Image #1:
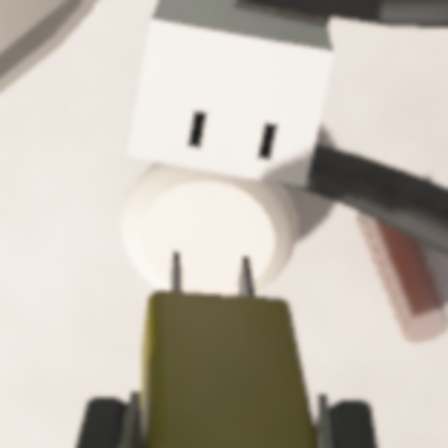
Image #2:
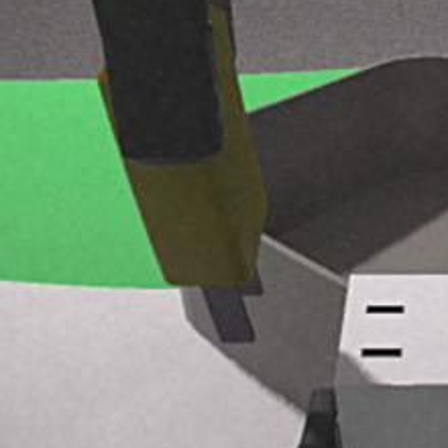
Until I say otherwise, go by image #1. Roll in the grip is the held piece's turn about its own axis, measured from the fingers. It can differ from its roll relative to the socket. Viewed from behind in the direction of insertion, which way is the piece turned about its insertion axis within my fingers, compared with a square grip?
Clockwise
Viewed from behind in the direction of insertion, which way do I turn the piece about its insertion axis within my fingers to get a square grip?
Anticlockwise
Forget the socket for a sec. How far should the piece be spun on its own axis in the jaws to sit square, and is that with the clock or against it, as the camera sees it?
8 degrees against the clock
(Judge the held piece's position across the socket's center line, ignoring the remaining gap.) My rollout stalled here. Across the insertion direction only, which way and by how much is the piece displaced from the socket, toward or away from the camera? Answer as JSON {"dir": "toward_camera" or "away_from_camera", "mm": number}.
{"dir": "away_from_camera", "mm": 26}
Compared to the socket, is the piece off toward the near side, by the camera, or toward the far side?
Toward the far side, 26 mm.
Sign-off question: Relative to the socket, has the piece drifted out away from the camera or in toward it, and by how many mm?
Out away from the camera, 26 mm
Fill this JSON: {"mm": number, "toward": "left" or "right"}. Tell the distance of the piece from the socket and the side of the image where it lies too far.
{"mm": 2, "toward": "left"}
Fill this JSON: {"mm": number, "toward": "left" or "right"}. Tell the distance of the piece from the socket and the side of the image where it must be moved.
{"mm": 2, "toward": "right"}
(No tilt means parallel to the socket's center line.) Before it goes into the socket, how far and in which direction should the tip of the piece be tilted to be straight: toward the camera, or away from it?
5° away from the camera
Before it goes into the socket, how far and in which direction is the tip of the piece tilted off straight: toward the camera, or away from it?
5° toward the camera
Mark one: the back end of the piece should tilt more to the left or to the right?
left
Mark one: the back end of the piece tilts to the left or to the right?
right
